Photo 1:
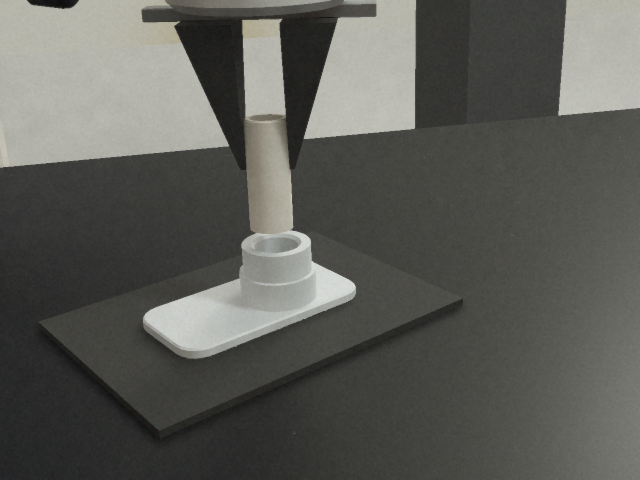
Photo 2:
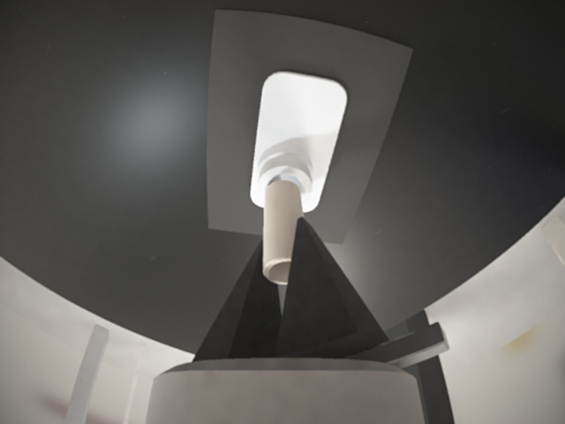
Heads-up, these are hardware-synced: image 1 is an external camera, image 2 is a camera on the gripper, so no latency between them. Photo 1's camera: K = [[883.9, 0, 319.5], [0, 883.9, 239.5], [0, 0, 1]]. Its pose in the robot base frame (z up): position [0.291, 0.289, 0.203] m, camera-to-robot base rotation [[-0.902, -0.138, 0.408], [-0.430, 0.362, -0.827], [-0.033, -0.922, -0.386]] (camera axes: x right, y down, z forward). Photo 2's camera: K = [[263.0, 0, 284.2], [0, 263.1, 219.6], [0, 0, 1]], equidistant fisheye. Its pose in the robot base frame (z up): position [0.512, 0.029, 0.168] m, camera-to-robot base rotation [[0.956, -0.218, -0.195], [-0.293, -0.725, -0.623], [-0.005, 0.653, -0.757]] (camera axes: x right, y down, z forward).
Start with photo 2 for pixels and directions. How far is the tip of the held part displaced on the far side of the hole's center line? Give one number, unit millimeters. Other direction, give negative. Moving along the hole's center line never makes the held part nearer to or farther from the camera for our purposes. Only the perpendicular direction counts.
-3.5

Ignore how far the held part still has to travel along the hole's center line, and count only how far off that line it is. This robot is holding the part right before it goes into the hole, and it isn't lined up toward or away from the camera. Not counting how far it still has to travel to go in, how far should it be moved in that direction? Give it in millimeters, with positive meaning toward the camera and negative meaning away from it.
-3.5 mm

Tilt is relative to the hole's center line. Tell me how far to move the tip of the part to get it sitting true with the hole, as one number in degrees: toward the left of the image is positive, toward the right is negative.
-3°

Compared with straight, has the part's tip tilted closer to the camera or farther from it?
Closer to the camera.

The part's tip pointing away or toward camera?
toward
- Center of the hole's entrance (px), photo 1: [276, 242]
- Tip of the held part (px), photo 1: [271, 227]
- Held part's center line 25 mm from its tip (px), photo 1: [269, 176]
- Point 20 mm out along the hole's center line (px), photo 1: [274, 204]
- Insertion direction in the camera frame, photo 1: [0.03, 0.92, 0.39]
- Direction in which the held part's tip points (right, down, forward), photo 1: [0.03, 0.95, 0.32]
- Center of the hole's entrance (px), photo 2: [284, 190]
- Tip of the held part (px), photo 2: [282, 194]
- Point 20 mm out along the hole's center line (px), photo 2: [284, 211]
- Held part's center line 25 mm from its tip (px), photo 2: [284, 226]
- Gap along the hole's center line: 9.6 mm
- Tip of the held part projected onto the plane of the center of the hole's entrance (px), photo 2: [282, 185]
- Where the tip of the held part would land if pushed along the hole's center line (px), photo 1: [272, 245]

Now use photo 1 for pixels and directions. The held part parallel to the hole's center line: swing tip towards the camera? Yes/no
No

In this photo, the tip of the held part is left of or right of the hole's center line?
Left

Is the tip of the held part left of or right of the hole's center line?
Left
